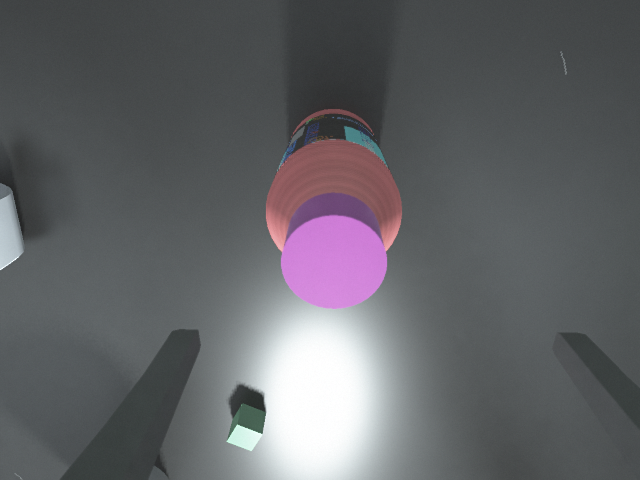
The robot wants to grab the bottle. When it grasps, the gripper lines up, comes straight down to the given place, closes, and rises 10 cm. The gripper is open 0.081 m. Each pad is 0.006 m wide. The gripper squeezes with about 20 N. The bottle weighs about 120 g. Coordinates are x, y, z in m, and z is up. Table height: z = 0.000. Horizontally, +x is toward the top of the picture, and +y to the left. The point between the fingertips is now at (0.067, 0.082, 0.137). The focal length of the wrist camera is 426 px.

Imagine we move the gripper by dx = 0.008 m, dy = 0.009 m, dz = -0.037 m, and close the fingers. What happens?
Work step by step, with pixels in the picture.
Open fingertips: (202, 237) and (471, 238)
Their height above the table: 0.099 m
Way in: clear.
The fingers overlap it by 0.017 m from their tips.
Width at the pads: 0.027 m
Once gripped, the pads press on it head-on.
Weight: about 120 g
Center of mass: (333, 186), 0.002 m horizontally from the middle of where it's gripped
The pads can hold that.
Answer: It's held firmly, and lifts cleanly.
